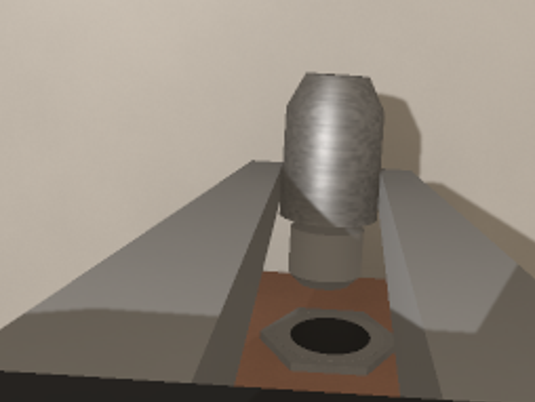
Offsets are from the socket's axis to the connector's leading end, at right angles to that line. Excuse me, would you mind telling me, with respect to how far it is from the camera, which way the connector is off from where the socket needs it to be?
Too far from the camera

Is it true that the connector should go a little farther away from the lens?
No

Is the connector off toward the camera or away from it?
away

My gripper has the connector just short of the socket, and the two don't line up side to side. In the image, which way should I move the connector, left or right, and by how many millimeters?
Right, 2.0 mm

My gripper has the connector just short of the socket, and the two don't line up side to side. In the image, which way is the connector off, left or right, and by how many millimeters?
Left, 2.0 mm

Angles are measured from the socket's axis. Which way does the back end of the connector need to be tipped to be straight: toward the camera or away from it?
The back end needs to be tipped toward the camera.
